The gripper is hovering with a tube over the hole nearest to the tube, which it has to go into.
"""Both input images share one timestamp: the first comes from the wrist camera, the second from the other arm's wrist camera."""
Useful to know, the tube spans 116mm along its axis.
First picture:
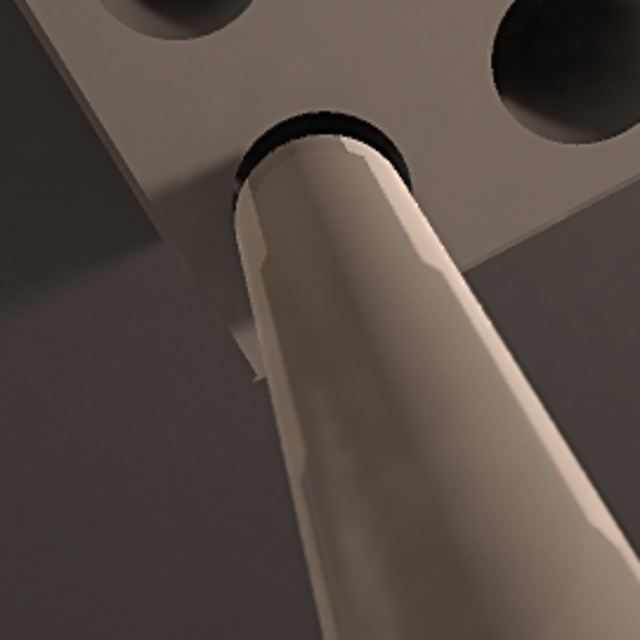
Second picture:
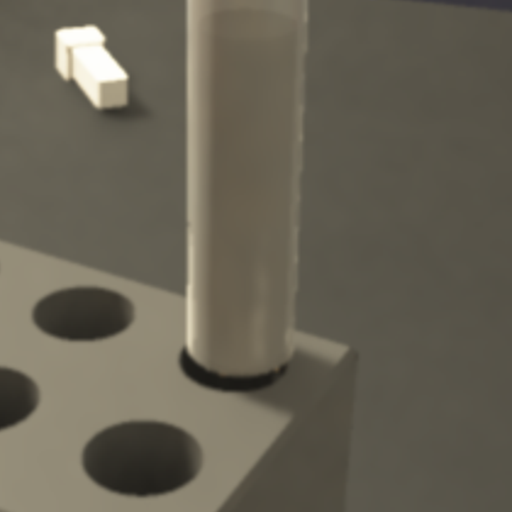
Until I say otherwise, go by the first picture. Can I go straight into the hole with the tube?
No. Tilt the tube's back end 2° left, pivoting on its tip. Shift the tube 0.7 mm right and 1.2 mm to the near side. Then slide it straight in.
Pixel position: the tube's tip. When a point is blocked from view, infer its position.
(320, 215)
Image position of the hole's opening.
(322, 197)
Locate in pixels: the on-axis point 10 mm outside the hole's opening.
(331, 229)
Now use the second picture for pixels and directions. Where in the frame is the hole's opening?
(233, 360)
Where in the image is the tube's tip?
(240, 350)
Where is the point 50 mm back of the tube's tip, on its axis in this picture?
(246, 101)
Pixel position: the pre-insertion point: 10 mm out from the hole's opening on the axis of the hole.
(234, 315)
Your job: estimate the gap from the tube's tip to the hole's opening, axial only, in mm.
1.9 mm
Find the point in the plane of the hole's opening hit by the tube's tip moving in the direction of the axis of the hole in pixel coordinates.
(240, 359)
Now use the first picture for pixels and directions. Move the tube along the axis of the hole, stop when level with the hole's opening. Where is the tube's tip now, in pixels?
(319, 209)
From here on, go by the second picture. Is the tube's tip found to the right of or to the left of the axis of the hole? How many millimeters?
Right, 1.3 mm
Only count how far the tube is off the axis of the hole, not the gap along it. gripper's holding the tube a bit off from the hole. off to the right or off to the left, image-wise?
to the right
